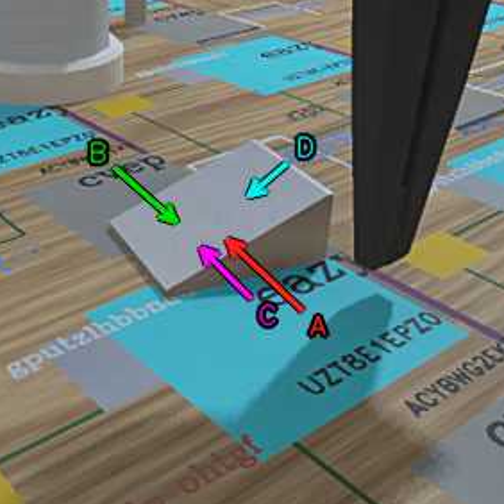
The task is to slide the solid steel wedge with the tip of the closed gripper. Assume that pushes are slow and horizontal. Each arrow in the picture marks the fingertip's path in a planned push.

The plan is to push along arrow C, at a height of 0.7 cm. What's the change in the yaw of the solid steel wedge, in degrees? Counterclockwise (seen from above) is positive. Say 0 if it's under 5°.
-14
